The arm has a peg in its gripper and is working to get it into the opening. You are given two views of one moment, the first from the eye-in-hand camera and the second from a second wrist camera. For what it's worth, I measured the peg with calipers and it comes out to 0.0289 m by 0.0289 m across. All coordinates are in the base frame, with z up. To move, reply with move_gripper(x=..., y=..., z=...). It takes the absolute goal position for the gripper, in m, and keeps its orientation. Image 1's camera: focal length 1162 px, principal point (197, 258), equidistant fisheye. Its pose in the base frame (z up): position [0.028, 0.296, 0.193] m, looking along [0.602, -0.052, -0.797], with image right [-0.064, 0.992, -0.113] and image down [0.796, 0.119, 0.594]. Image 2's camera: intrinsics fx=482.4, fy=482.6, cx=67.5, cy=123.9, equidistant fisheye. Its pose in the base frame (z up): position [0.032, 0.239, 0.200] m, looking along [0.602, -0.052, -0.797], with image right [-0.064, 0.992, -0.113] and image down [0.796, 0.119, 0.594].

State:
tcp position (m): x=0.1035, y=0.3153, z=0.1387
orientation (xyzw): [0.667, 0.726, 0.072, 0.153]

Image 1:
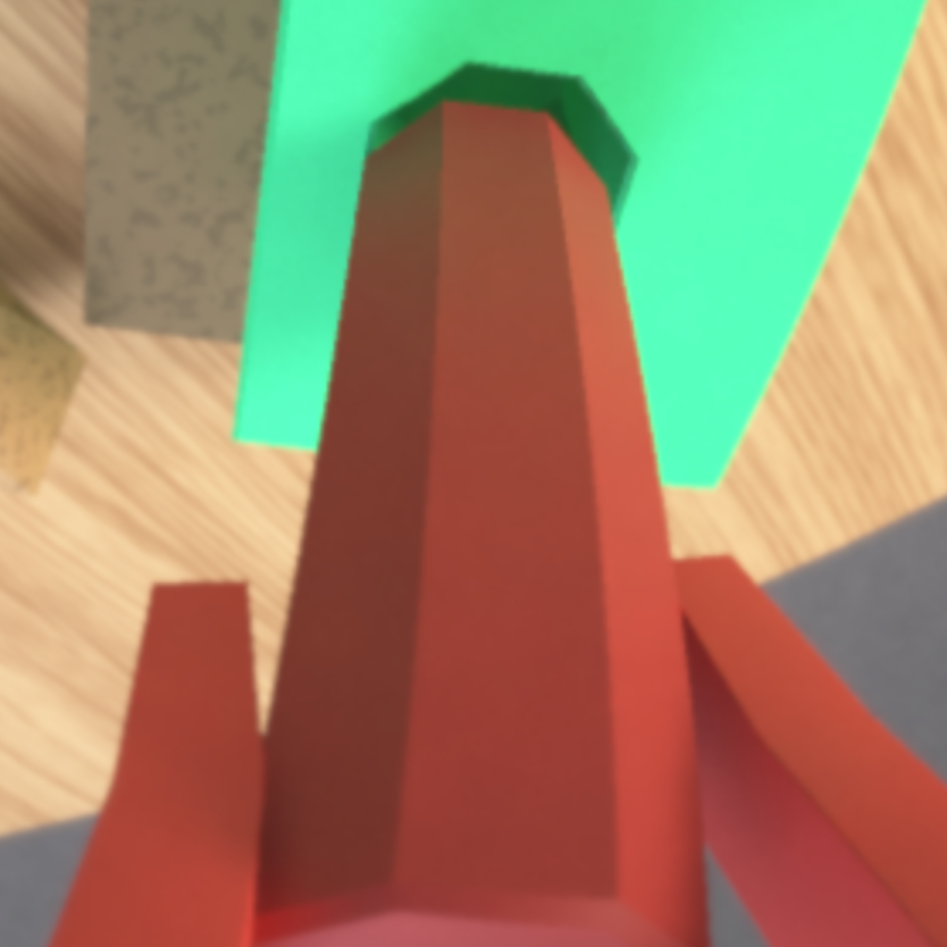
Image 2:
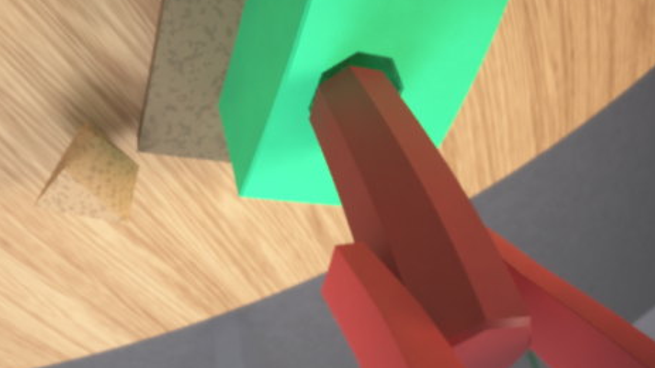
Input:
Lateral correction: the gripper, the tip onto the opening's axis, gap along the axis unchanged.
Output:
move_gripper(x=0.1010, y=0.3172, z=0.1387)
